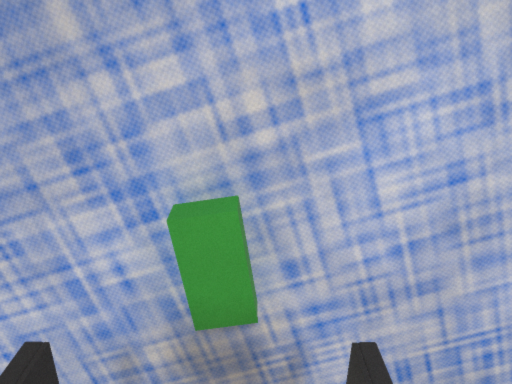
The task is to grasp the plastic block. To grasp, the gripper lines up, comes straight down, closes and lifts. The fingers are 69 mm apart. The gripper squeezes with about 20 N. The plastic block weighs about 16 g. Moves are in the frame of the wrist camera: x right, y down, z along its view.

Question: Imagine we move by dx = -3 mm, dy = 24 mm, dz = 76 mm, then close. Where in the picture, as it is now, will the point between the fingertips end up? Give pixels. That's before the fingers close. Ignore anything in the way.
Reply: (221, 346)

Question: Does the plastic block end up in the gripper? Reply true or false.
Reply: false

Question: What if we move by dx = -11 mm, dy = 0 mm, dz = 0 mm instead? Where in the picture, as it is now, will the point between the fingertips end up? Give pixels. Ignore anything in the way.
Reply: (157, 374)

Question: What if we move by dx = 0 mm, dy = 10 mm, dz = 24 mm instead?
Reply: (214, 369)

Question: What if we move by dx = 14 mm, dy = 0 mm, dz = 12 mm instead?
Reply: (260, 353)

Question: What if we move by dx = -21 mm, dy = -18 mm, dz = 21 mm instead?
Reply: (142, 281)

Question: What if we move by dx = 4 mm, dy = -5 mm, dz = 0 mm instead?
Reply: (219, 354)
